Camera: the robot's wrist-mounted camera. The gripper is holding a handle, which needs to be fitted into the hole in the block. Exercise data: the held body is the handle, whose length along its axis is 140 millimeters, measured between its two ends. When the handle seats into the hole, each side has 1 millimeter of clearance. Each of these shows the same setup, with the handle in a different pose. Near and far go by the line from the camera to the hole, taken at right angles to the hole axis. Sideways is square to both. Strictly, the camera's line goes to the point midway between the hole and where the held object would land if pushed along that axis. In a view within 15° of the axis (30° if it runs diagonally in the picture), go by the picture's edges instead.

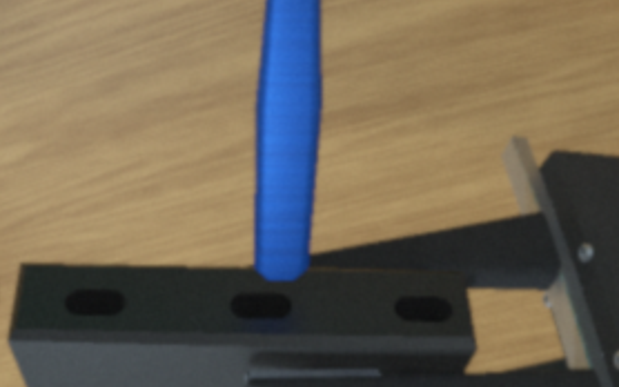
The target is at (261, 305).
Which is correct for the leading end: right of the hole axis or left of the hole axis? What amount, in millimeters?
right, 4 mm
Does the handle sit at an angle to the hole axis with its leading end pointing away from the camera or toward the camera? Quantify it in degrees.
toward, 4.4°
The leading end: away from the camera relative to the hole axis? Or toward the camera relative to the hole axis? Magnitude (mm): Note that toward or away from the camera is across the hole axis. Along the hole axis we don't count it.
away, 5 mm
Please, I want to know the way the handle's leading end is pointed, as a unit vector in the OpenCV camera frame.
[0.00, 0.61, 0.79]

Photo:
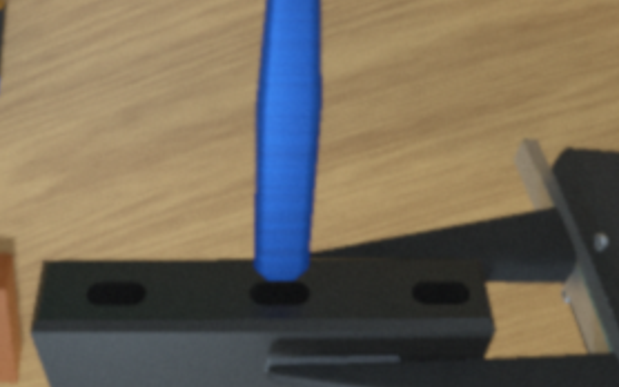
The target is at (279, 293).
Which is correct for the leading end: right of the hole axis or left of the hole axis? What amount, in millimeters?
0 mm
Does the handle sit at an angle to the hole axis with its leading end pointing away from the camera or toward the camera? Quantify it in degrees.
0.0°
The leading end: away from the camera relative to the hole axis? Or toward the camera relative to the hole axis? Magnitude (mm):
0 mm
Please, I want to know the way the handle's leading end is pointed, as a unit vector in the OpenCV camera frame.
[0.00, 0.61, 0.79]

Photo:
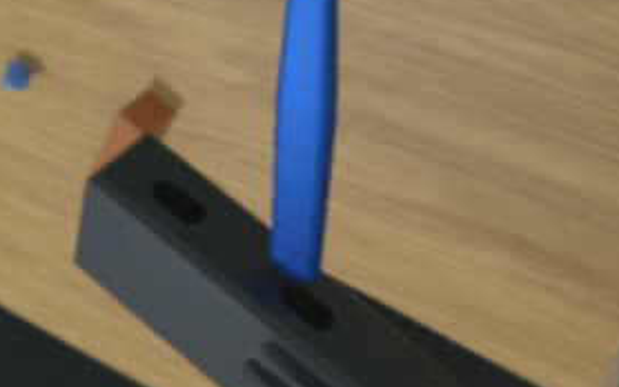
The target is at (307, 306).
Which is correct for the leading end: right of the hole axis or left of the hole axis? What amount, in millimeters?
left, 6 mm
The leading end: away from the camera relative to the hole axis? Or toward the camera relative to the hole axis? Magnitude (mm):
away, 5 mm
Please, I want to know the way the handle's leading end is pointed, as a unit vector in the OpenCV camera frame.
[0.00, 0.61, 0.79]

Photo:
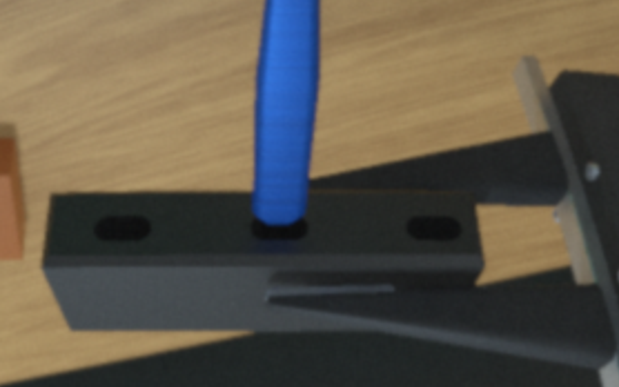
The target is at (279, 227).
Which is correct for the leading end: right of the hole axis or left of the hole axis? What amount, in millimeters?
0 mm
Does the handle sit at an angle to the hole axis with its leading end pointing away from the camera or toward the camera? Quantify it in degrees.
toward, 0.1°
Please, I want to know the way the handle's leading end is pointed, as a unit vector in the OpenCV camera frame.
[0.00, 0.44, 0.90]

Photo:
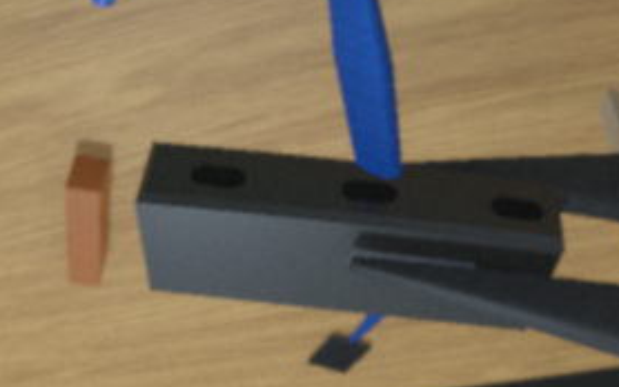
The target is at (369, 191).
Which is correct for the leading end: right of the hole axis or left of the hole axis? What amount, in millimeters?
right, 2 mm
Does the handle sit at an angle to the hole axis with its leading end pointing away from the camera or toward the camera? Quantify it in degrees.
away, 19.2°
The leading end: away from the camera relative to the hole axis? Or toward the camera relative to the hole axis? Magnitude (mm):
away, 1 mm
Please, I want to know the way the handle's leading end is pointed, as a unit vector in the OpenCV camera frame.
[0.21, 0.29, 0.93]

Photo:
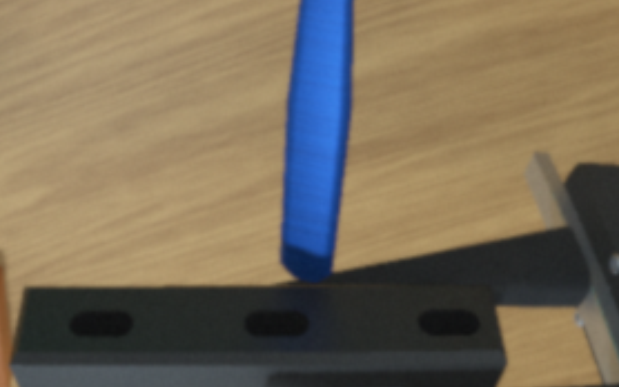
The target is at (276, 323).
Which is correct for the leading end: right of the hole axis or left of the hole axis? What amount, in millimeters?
right, 6 mm
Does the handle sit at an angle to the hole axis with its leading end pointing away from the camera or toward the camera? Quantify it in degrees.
0.0°
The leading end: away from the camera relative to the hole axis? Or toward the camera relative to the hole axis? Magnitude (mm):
away, 14 mm
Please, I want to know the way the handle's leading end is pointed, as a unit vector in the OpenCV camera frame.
[0.00, 0.61, 0.79]

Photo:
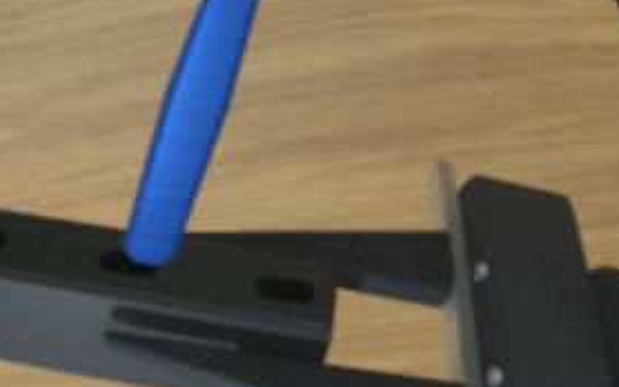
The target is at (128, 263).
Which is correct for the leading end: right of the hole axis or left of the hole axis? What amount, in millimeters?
right, 4 mm
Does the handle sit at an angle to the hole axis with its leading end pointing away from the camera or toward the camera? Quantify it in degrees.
away, 2.3°
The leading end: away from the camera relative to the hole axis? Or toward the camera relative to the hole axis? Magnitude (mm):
toward, 7 mm
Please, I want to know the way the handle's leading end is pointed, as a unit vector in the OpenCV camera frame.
[-0.28, 0.56, 0.78]

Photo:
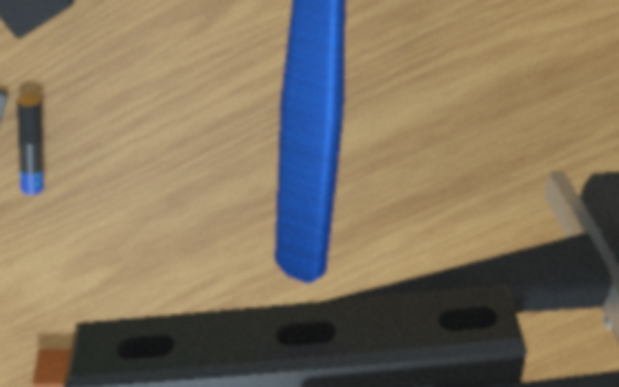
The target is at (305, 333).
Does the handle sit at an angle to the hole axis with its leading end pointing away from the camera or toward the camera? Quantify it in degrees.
away, 8.3°
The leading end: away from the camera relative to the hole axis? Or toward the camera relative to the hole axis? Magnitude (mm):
away, 6 mm
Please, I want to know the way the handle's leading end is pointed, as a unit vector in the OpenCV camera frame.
[0.00, 0.61, 0.79]
